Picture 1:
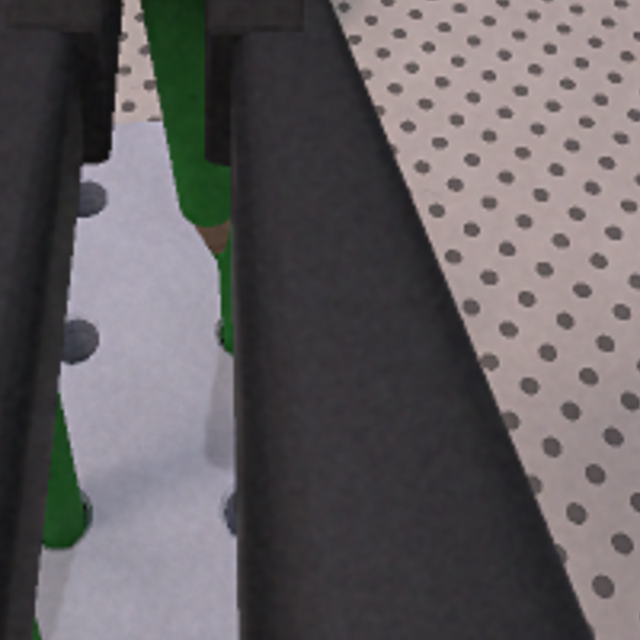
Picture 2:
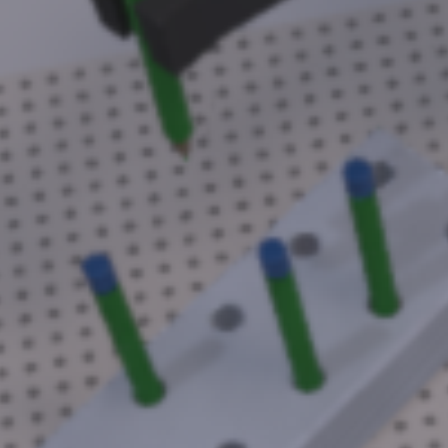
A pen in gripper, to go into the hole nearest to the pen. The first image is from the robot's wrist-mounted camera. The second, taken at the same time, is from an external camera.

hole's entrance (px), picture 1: [251, 510]
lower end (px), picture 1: [219, 260]
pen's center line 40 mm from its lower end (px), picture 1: [184, 53]
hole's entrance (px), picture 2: [227, 316]
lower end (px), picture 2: [186, 160]
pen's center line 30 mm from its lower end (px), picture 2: [166, 87]
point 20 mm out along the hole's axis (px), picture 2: [213, 275]
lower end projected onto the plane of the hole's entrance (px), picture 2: [237, 317]
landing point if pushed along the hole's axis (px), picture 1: [237, 521]

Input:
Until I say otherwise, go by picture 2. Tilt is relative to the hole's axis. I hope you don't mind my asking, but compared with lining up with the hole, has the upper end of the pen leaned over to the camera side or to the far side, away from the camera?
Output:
Camera side

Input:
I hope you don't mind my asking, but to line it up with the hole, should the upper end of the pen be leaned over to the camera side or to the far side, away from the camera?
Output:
Far side

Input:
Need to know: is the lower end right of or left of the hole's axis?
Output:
right

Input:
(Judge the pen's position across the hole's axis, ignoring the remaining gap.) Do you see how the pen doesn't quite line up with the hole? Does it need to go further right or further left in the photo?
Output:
It needs to go further left.

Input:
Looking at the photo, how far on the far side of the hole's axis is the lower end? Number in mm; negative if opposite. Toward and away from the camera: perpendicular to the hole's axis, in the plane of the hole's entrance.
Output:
-1.2

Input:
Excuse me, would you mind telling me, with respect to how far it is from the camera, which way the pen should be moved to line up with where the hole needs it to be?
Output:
Farther from the camera

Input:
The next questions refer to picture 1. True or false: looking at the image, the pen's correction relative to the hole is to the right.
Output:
True

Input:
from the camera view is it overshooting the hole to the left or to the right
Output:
to the left
